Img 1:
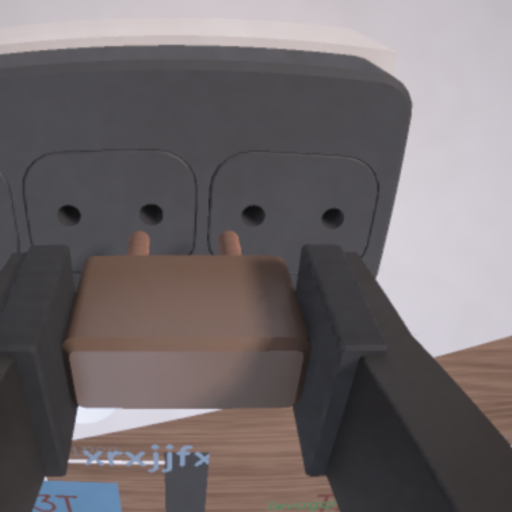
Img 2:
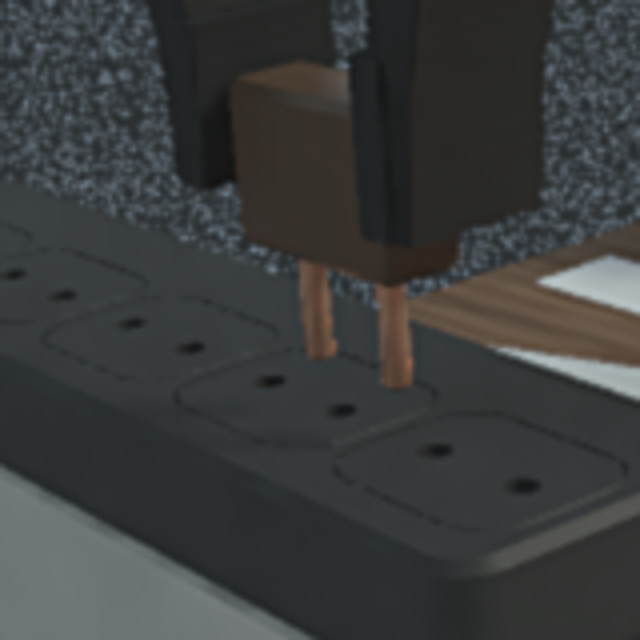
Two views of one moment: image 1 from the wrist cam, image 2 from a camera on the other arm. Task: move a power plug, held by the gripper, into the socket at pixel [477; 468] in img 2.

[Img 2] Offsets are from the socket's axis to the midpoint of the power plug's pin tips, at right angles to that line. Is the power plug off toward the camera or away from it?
away

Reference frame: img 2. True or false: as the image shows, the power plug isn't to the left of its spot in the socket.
False

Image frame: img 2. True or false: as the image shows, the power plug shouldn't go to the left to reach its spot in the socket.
True

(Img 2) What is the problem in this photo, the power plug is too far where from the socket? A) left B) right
A
